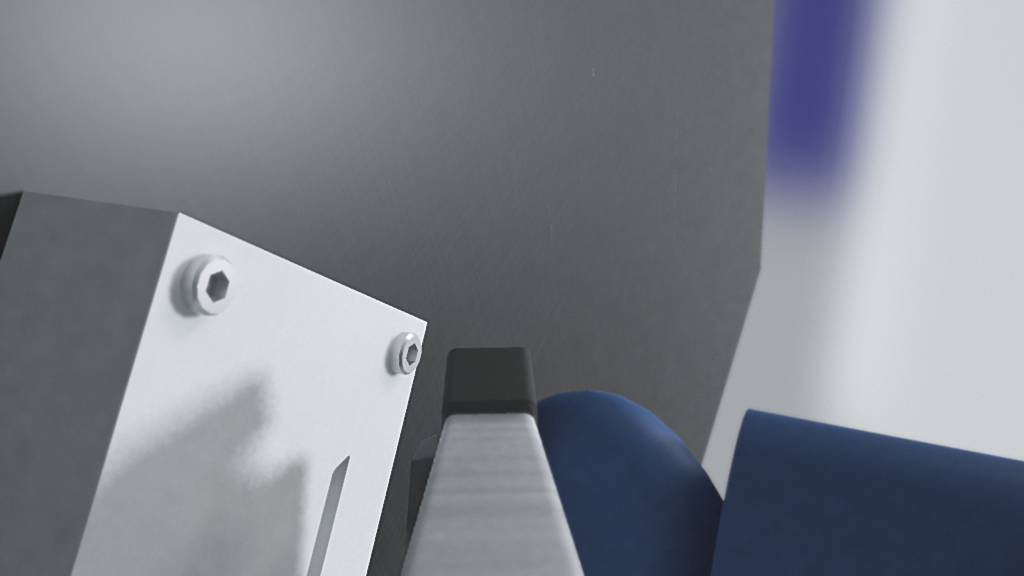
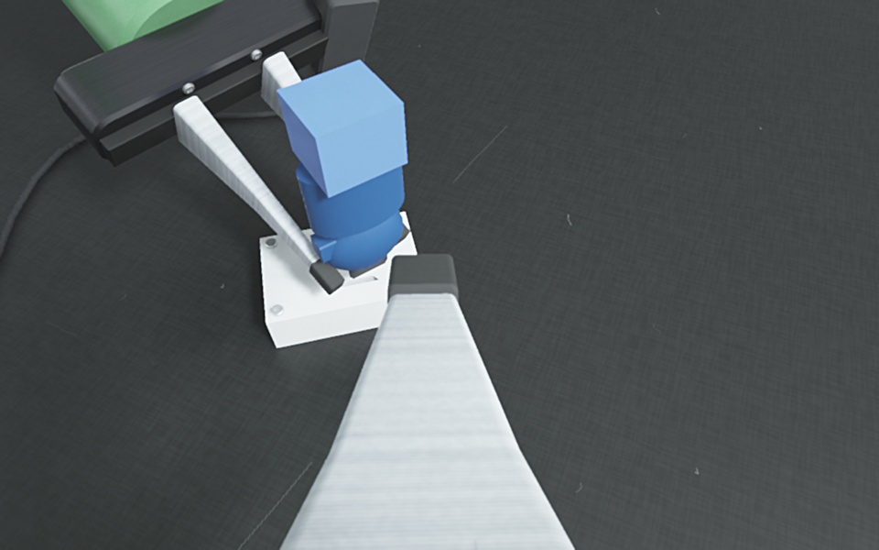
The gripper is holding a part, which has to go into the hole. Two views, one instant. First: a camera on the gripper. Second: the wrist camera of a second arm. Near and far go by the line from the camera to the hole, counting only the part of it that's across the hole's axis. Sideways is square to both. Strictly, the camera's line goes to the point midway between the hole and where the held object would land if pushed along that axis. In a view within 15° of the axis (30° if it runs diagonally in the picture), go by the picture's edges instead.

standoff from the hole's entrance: 10 mm
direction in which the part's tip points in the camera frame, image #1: [-0.91, -0.14, 0.39]
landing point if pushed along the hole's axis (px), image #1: [345, 487]

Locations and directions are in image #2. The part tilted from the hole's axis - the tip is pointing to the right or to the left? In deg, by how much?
0 deg
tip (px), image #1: [413, 505]
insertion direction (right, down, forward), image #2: [0.01, 0.61, 0.79]
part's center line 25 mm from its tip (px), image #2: [362, 232]
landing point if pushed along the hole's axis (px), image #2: [370, 282]
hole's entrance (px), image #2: [357, 281]
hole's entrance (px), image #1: [324, 532]
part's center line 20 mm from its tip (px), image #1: [559, 546]
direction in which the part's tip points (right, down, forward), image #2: [0.01, 0.61, 0.79]

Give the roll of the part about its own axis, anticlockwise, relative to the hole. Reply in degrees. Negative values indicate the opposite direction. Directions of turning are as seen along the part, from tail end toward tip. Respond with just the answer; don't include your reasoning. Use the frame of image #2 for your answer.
20

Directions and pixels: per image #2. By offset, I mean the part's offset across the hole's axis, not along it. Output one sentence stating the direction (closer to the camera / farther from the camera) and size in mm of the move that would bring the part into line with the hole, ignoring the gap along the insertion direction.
Move it 2 mm farther from the camera.
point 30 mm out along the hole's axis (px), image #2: [349, 239]

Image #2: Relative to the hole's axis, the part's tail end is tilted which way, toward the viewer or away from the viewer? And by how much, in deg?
0 deg

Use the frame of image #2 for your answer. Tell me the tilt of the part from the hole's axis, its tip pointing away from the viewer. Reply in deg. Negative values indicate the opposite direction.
0
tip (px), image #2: [368, 269]
